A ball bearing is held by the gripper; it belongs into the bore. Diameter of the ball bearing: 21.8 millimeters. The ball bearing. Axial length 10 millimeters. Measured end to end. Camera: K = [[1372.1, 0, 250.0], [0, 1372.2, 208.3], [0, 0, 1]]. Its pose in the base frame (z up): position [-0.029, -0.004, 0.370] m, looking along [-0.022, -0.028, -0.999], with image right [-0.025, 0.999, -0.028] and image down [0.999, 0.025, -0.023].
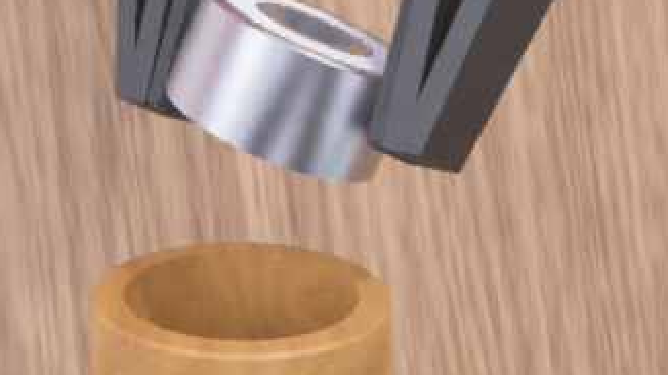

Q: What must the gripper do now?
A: Tilt the ball bearing's back end 22° left, pivoting on its leading end. Move the ball bearing 2.6 mm left and 4.1 mm towards the camera. Then slide it straight in.
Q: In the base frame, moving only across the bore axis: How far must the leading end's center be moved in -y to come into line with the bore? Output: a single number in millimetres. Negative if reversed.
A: 2.5
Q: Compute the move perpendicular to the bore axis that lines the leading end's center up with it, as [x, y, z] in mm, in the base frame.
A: [1.4, -2.5, 4.0]
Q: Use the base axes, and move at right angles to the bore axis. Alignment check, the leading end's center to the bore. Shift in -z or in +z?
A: +z
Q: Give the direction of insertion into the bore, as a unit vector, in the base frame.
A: [0.94, 0.00, -0.34]
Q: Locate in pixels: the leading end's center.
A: [271, 127]
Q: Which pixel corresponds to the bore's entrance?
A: [241, 292]
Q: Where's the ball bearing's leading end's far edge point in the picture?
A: [271, 96]
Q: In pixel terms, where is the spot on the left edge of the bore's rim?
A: [124, 290]
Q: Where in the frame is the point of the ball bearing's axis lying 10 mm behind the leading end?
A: [313, 32]
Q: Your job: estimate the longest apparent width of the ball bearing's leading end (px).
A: 228 px
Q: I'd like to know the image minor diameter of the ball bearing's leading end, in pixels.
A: 61 px
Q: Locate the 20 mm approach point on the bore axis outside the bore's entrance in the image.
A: [244, 89]
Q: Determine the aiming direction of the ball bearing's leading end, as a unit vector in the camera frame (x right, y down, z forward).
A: [-0.38, 0.86, 0.33]
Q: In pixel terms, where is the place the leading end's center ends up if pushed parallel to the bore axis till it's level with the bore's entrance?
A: [268, 276]
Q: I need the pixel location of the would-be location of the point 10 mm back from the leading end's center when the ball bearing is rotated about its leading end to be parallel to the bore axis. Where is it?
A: [273, 23]
